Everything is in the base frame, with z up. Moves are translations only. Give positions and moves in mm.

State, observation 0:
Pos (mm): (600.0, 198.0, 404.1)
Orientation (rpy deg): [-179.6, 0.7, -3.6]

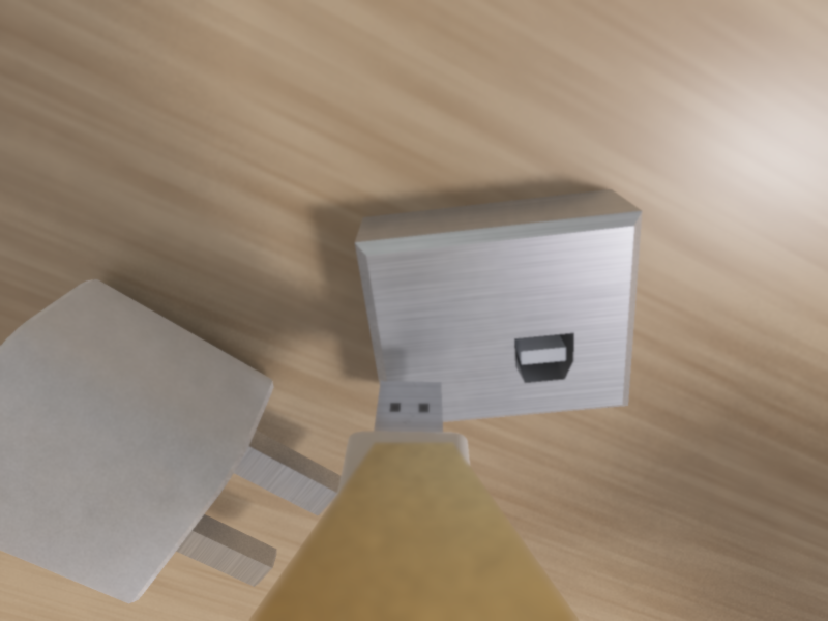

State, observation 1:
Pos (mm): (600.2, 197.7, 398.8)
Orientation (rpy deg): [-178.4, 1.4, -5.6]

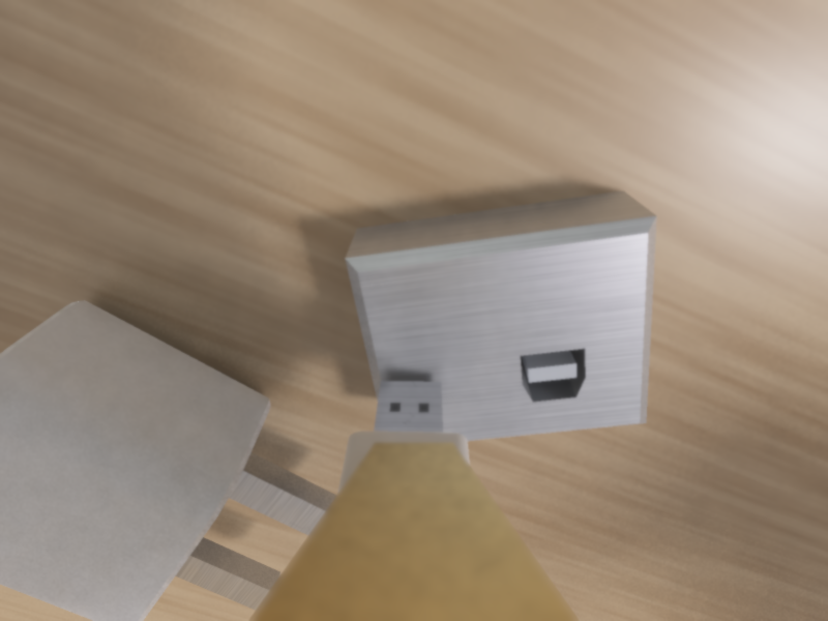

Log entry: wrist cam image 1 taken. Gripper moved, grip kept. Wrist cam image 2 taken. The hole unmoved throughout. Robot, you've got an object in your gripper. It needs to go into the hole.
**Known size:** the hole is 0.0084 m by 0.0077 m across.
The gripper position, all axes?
(600.2, 197.7, 398.8)
